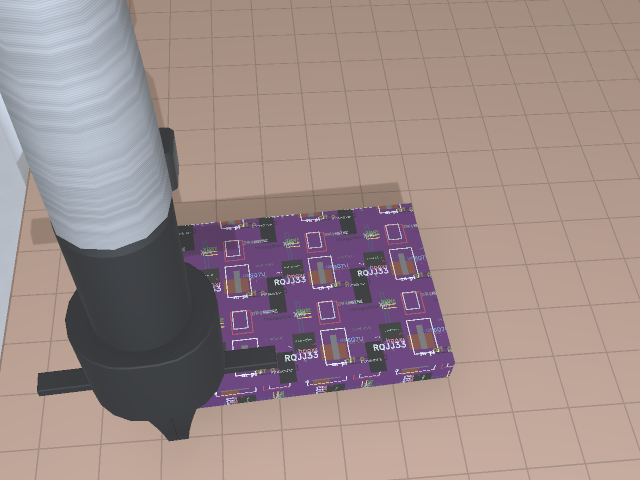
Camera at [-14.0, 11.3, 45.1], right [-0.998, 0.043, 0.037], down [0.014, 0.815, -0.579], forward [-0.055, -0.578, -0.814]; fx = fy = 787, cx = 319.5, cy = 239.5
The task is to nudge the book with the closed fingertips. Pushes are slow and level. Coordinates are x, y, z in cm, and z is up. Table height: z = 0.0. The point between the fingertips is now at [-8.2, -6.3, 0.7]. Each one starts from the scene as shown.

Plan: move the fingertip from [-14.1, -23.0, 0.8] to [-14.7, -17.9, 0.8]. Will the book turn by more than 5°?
No

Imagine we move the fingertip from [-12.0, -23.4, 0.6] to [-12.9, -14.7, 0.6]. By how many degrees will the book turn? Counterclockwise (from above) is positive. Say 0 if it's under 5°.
15

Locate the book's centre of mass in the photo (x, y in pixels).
[292, 300]

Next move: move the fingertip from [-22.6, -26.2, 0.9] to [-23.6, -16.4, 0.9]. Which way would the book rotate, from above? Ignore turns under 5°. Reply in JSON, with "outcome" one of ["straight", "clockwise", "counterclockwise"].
{"outcome": "clockwise"}

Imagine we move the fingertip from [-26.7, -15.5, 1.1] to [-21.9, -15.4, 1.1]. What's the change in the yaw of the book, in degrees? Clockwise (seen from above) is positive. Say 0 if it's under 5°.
0

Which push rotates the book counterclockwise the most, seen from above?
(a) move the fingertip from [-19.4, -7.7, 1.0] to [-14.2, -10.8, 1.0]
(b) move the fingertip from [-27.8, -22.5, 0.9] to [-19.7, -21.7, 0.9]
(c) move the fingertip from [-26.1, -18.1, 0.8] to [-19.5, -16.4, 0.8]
(b)

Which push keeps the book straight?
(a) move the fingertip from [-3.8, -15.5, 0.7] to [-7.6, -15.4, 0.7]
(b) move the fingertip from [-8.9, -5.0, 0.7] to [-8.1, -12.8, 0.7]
(a)

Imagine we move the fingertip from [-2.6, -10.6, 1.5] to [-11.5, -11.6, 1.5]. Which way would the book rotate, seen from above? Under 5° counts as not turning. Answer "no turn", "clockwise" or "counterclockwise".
counterclockwise

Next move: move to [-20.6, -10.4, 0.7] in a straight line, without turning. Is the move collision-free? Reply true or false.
false

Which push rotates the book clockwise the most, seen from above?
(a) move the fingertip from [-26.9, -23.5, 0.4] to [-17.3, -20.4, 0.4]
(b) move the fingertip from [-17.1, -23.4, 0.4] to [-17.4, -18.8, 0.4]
(b)

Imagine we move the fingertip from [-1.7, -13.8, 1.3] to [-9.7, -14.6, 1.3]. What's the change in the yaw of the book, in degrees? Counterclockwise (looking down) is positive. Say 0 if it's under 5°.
0

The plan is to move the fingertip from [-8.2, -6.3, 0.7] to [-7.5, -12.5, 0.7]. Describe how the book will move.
It slides, and turns clockwise by about 20° (seen from above).
